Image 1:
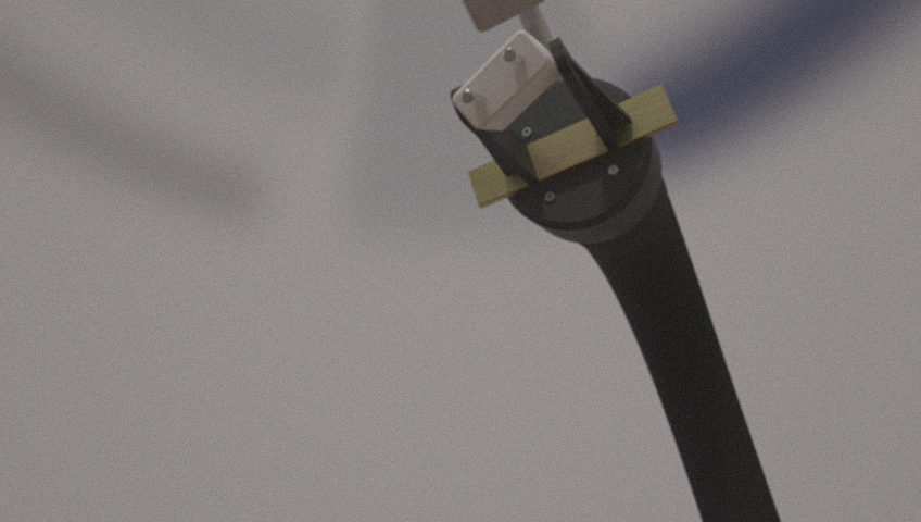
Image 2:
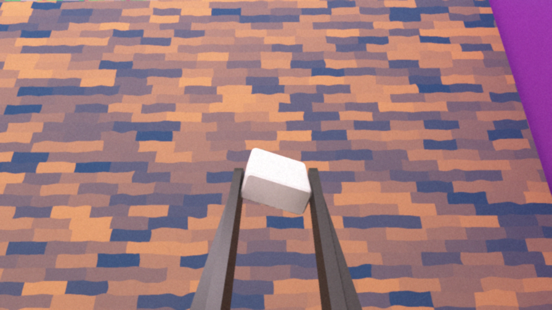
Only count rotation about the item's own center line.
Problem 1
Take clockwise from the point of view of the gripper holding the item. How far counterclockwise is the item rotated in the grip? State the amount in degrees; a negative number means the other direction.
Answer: -19
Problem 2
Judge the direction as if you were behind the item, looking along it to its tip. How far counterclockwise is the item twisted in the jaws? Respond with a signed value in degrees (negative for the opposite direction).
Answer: -19
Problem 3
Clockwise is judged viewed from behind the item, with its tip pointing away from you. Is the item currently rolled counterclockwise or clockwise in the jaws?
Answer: Clockwise
